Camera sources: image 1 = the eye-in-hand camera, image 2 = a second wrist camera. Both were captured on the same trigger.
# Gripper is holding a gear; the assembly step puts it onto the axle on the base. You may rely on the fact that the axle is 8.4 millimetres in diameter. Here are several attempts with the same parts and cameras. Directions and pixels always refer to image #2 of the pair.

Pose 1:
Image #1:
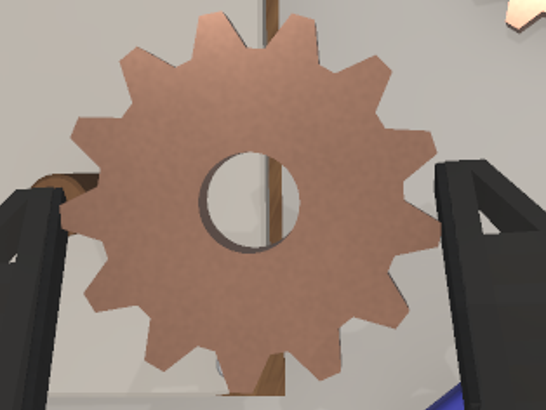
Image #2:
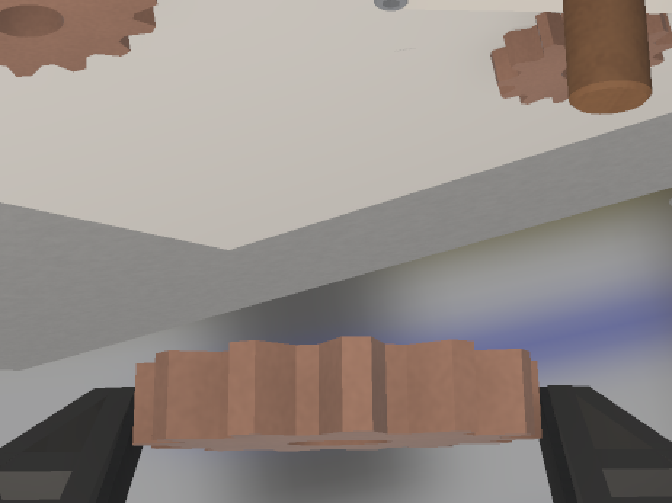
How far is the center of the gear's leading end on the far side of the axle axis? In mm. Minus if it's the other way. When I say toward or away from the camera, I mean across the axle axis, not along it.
-3.3
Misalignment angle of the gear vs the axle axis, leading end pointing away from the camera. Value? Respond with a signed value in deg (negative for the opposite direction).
1

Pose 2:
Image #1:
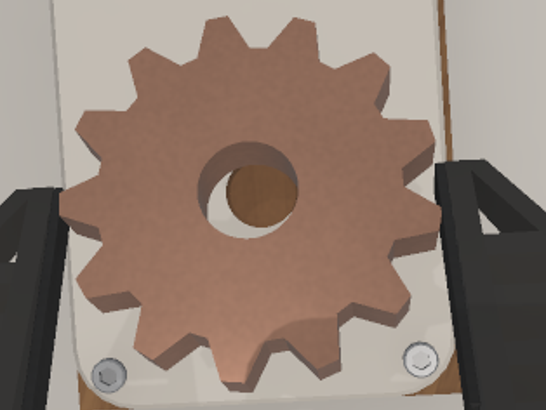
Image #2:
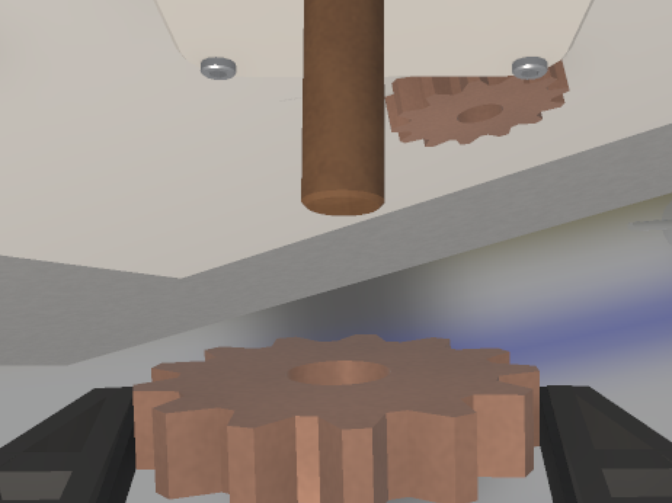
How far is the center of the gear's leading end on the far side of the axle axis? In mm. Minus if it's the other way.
-1.6
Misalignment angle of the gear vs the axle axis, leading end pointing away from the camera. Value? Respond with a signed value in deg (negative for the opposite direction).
-18

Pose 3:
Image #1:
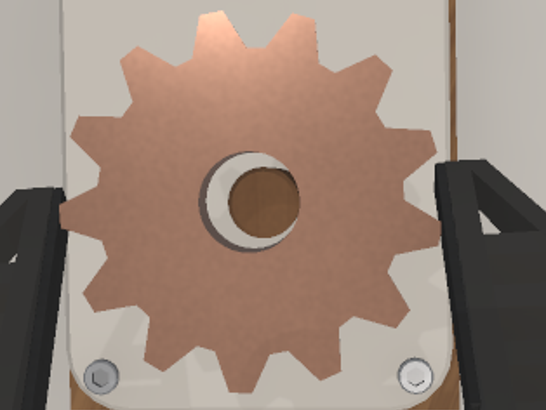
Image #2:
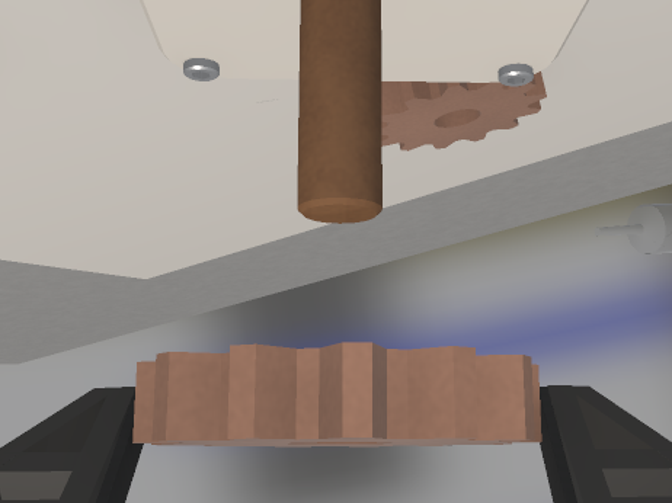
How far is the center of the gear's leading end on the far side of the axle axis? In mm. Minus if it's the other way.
0.6
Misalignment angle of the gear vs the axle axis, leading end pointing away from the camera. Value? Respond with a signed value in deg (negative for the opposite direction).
0
